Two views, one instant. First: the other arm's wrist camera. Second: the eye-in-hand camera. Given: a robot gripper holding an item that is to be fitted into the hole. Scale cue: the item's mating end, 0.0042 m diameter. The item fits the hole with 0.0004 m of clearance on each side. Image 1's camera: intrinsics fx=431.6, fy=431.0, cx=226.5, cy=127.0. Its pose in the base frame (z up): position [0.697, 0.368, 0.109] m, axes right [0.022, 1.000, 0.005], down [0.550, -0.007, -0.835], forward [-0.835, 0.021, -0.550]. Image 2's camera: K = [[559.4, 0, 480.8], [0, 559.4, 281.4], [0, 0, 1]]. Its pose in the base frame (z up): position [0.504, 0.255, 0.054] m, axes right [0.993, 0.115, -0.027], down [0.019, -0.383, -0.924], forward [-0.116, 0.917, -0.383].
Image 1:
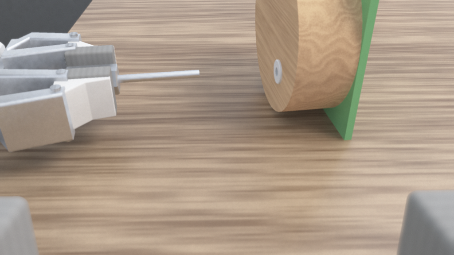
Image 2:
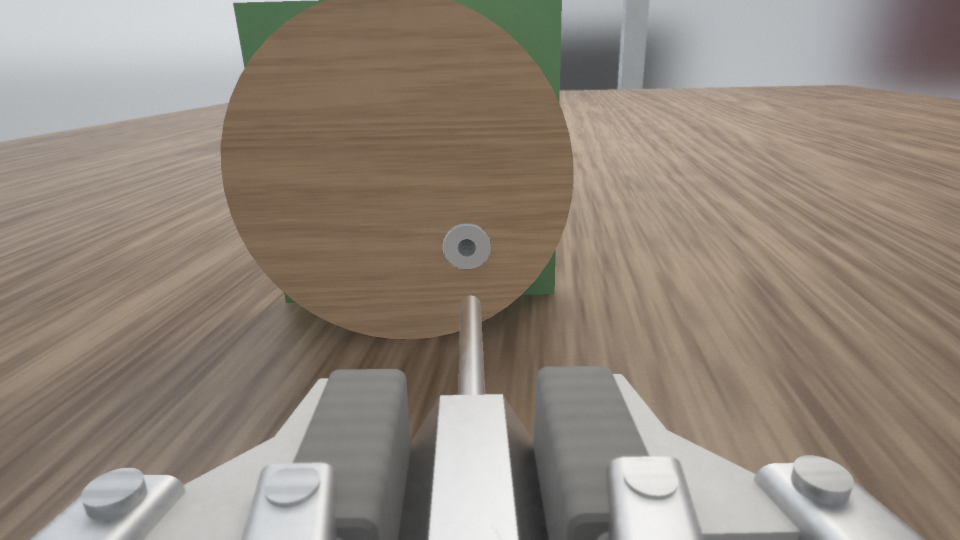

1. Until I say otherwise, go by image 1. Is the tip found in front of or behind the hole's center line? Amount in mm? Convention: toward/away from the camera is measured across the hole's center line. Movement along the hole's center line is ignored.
1.9 mm in front
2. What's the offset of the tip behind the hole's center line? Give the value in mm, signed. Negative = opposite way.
-1.9
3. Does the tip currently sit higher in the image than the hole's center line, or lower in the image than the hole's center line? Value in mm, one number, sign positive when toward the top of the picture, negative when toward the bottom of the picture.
1.8
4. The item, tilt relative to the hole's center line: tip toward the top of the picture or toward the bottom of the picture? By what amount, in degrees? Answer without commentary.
0.0 deg
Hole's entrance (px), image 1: [276, 71]
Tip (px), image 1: [199, 73]
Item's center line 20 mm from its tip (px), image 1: [161, 76]
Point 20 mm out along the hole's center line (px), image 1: [241, 74]
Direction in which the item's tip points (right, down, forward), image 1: [0.99, -0.08, 0.14]
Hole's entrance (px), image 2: [466, 247]
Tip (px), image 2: [470, 304]
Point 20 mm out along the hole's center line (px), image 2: [466, 274]
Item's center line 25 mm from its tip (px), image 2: [471, 369]
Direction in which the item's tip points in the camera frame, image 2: [-0.02, -0.38, 0.92]
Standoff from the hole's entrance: 43.0 mm
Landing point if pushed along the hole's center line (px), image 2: [469, 239]
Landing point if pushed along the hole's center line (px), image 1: [277, 68]
